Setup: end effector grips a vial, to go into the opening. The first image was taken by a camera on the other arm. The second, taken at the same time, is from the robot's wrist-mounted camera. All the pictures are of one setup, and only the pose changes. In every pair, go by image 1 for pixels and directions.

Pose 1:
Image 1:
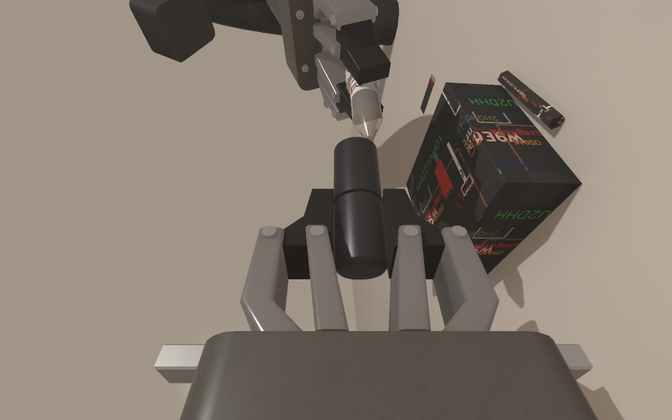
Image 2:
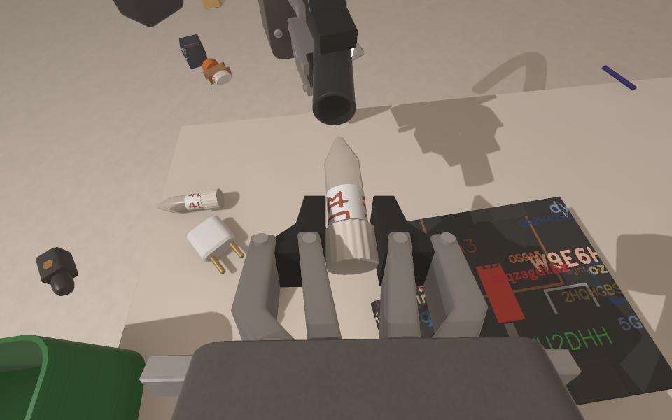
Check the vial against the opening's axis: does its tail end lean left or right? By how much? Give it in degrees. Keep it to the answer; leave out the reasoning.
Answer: 1° left

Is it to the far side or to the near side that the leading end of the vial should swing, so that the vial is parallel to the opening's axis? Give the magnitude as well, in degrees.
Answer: 3° to the far side
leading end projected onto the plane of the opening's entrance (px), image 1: (371, 155)

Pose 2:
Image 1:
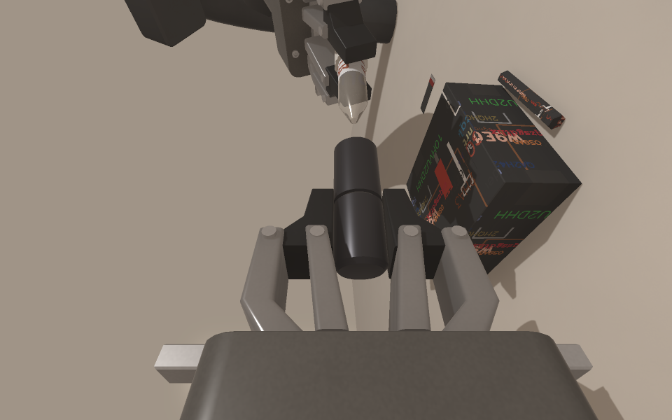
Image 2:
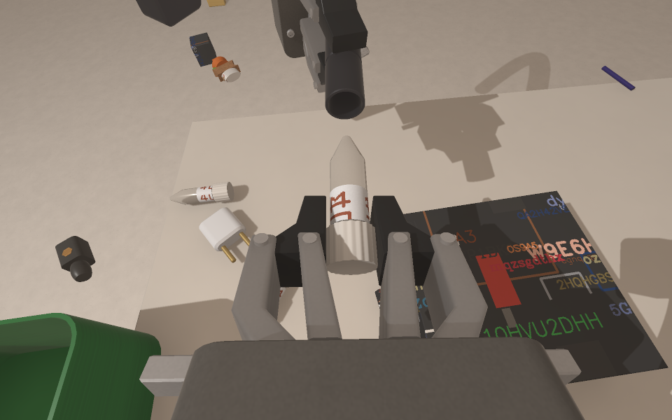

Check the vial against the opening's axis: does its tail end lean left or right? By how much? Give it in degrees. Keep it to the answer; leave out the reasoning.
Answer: 0°

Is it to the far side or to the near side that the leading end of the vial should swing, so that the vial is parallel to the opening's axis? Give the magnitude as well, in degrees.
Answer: 0°
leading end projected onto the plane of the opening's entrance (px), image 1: (355, 152)

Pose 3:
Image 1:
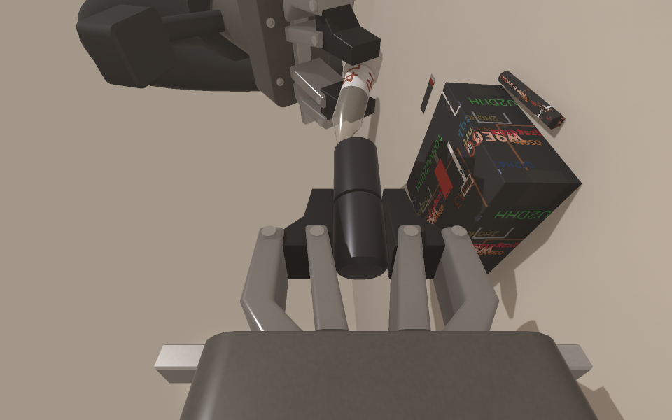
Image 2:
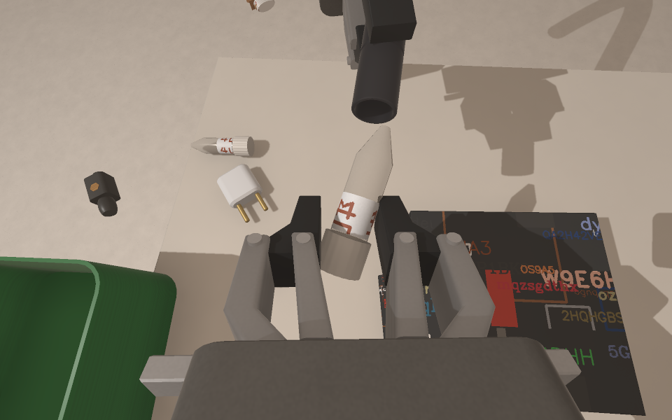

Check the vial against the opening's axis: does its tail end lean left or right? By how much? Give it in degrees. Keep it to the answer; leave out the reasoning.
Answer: 14° right

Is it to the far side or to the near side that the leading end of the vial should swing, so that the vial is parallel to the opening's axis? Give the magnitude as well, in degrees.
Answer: 9° to the near side
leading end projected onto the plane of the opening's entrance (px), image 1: (340, 159)

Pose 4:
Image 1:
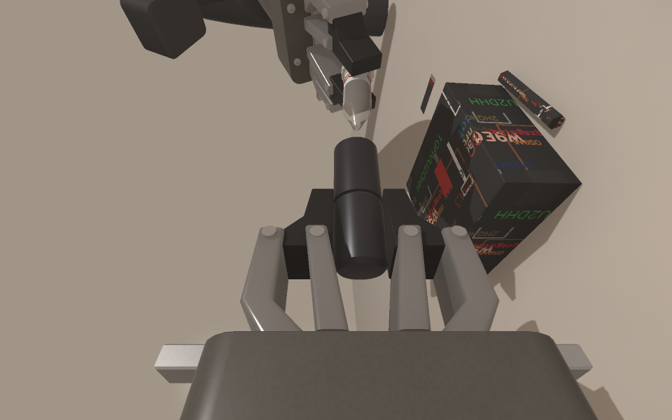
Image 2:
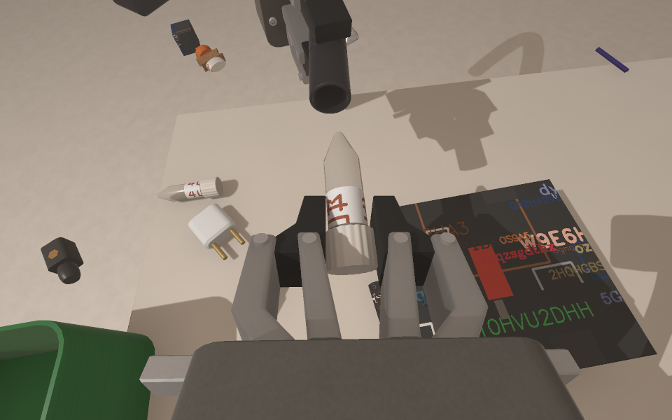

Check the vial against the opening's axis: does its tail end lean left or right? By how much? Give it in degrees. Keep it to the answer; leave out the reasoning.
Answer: 3° right

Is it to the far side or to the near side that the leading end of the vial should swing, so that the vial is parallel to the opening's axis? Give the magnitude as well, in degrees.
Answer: 2° to the far side
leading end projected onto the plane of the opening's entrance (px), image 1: (358, 156)
